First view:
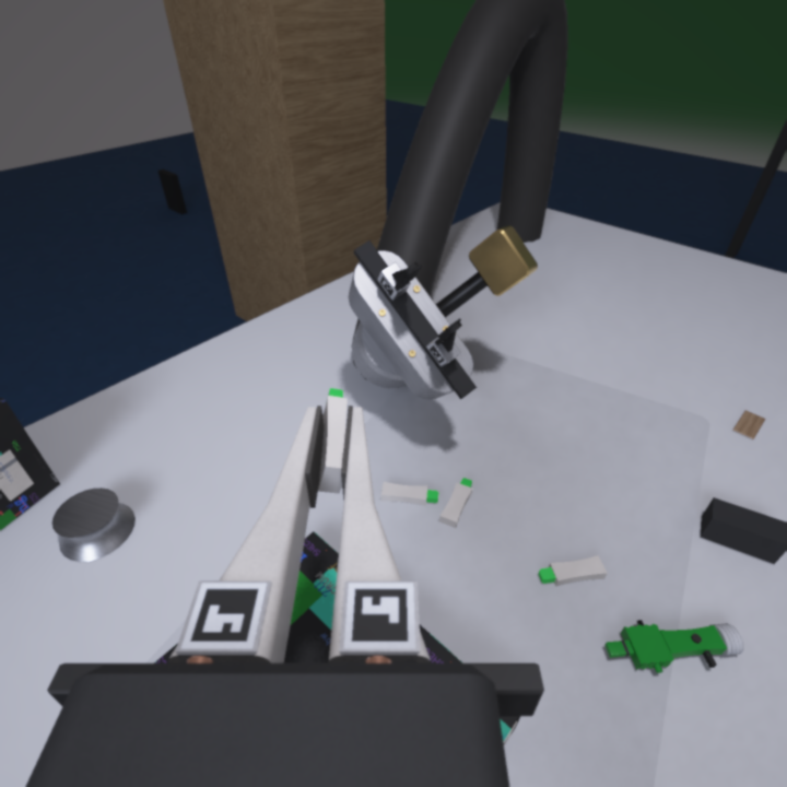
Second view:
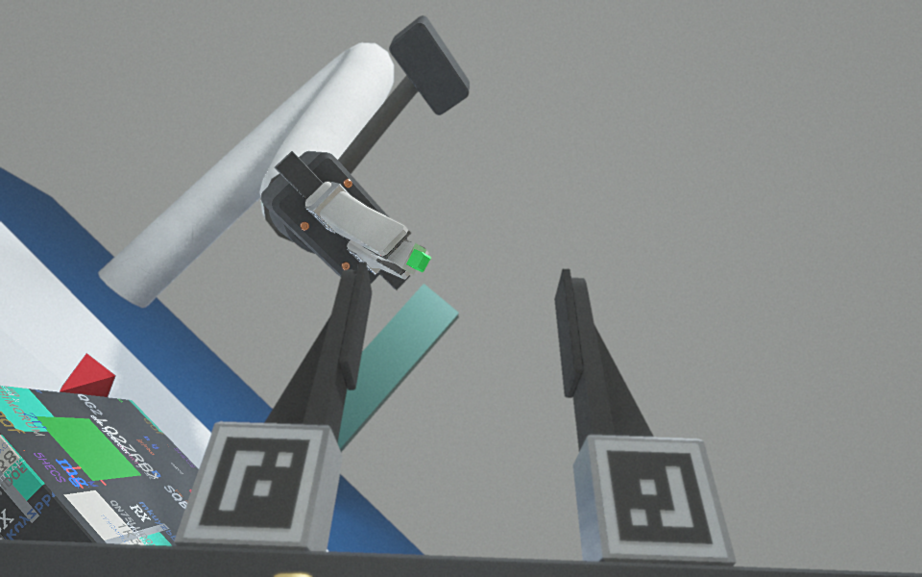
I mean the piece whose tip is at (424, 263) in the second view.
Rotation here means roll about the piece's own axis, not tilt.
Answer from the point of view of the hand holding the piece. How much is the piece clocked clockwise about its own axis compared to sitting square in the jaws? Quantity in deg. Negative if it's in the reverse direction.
15.9

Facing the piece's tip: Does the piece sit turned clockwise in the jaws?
no

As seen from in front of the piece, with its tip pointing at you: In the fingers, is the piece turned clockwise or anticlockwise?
anticlockwise

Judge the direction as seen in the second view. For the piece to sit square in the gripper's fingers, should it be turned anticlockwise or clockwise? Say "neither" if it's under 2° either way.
clockwise
